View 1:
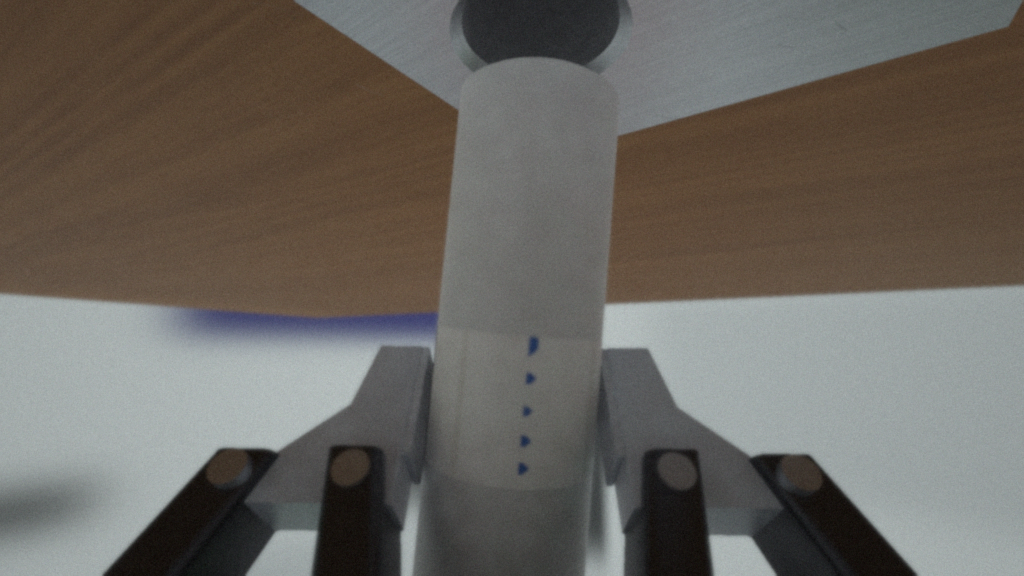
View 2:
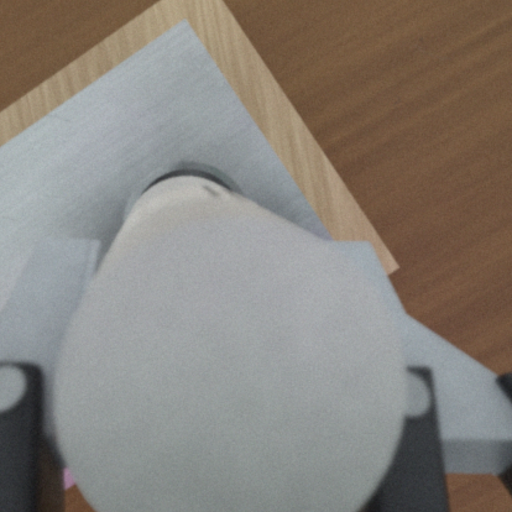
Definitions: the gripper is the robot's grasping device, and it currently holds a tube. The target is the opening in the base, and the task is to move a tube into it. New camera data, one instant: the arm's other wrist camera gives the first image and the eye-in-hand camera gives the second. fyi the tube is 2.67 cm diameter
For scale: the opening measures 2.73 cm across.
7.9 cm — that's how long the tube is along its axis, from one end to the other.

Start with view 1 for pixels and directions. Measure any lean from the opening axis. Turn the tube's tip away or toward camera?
away
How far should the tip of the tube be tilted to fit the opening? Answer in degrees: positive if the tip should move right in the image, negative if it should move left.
-4.8°
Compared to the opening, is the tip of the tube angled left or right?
Right.
